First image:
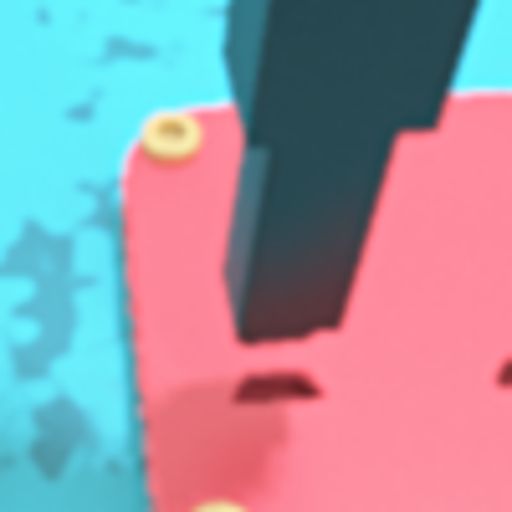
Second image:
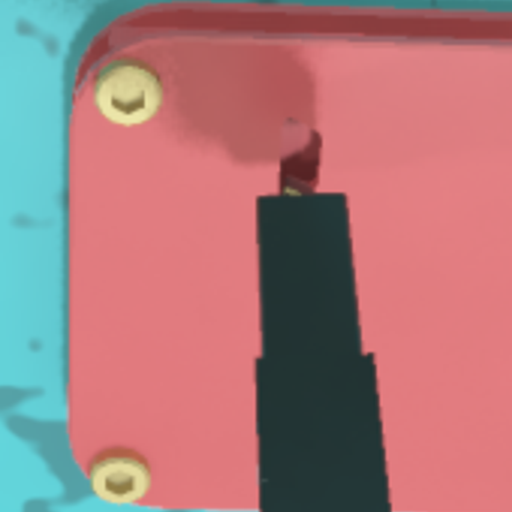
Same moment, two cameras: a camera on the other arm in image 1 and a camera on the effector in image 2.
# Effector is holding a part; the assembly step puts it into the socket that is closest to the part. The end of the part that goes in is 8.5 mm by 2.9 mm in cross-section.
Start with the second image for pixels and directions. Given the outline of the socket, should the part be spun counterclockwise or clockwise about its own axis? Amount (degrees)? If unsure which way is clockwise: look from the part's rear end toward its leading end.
clockwise, 4 degrees
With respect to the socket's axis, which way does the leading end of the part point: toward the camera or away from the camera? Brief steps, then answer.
If it were straight, the part would be seen about 34° from end-on
It's seen about 36° from end-on
Its rear end leans 36 - 34 = 2° away from the camera, so its leading end points toward the camera
Final answer: toward
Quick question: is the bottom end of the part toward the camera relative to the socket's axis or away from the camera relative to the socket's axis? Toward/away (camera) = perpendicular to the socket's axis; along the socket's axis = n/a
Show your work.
The second image: leading end at (299, 202), socket at (300, 160)
The first image: leading end at (272, 336), socket at (276, 386)
Let g be the gap along the axis, d the offset away from the second image's camera, and s the offset to the right in the second image
s ≈ -0.4 mm
In the second image it looks 3.8 mm out along the axis: 0.54 g + 0.84 d = 3.8
In the first image it looks -1.2 mm across the axis (right is positive): 0.92 d - 0.39 s = -1.2
Solving: g = 9.3 mm, d = -1.5 mm
Final answer: toward
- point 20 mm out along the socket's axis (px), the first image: (300, 256)
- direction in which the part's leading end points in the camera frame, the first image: [-0.06, 0.44, 0.89]
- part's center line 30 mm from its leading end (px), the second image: (314, 423)
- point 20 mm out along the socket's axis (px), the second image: (310, 283)
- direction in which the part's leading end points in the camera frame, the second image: [-0.02, -0.55, 0.83]
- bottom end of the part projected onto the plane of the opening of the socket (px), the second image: (295, 148)
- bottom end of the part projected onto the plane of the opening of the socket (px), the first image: (263, 391)
